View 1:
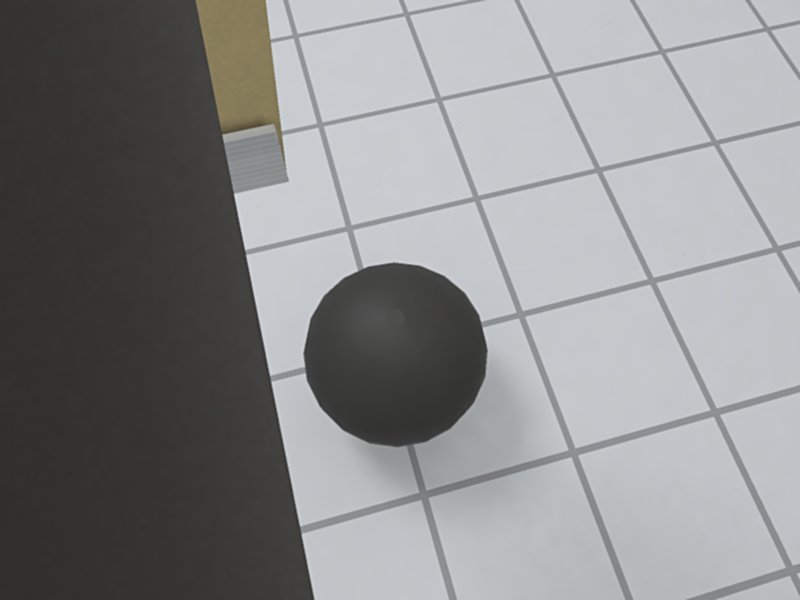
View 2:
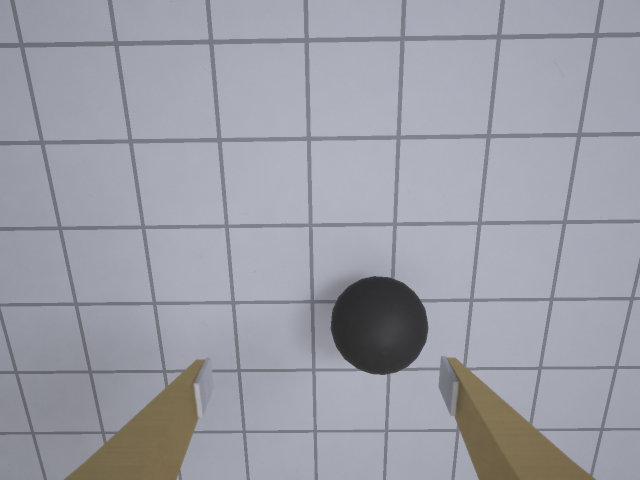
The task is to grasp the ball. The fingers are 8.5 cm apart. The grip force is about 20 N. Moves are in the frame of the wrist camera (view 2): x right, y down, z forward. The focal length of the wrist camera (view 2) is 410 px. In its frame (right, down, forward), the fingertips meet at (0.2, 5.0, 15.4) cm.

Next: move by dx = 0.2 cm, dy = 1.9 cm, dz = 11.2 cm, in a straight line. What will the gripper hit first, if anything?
The ball

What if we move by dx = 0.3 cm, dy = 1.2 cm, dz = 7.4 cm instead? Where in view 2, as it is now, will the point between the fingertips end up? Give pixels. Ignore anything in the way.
(328, 350)

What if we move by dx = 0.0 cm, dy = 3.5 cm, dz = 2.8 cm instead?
(324, 431)

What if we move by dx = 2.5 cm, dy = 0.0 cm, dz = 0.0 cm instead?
(393, 372)

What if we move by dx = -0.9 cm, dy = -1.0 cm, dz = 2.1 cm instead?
(304, 332)

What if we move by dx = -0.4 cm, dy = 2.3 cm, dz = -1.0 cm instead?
(314, 447)

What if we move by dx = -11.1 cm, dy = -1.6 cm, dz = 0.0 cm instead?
(30, 330)

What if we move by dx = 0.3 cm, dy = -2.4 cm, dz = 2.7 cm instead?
(332, 298)

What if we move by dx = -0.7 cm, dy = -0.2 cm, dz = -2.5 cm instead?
(305, 392)
